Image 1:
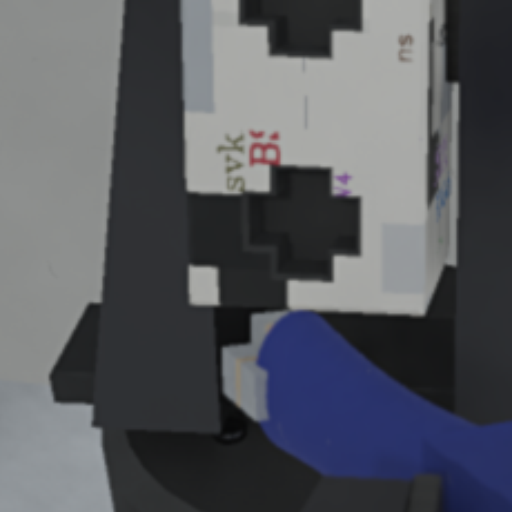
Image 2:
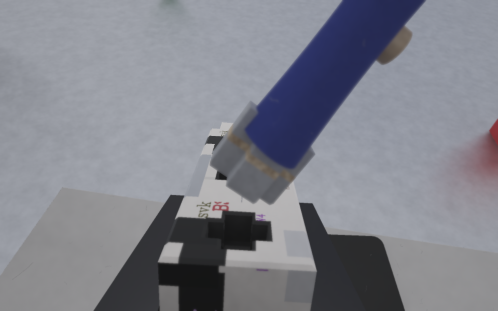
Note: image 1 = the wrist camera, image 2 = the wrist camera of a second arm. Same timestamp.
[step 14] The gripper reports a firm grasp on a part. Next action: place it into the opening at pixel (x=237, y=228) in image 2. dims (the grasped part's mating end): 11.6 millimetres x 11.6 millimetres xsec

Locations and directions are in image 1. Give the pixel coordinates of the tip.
(273, 361)
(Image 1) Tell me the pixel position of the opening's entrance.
(301, 223)
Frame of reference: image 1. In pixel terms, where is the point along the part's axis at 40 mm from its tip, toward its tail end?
(438, 488)
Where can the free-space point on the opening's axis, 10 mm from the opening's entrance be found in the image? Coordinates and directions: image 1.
(284, 244)
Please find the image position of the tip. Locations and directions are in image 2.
(240, 179)
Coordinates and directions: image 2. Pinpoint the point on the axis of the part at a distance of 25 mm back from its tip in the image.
(348, 43)
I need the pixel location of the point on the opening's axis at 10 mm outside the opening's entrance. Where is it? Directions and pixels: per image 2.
(240, 185)
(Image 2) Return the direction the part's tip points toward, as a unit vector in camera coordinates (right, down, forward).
[-0.59, 0.76, 0.28]
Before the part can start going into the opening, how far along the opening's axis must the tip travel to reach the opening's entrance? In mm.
17 mm
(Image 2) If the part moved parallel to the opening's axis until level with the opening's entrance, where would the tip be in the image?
(235, 266)
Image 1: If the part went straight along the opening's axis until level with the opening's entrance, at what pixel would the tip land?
(303, 317)
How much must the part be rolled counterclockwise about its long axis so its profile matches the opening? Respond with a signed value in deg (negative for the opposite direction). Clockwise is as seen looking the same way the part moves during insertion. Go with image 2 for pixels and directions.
0
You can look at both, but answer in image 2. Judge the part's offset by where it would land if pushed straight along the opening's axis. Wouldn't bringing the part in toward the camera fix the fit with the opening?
No
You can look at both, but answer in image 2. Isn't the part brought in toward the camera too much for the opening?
Yes
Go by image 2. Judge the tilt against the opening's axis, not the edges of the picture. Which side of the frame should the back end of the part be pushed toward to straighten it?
Left
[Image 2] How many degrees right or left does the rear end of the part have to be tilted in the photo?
33° left.
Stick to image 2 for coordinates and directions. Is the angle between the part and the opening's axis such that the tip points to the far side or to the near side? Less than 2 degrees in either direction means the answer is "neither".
neither
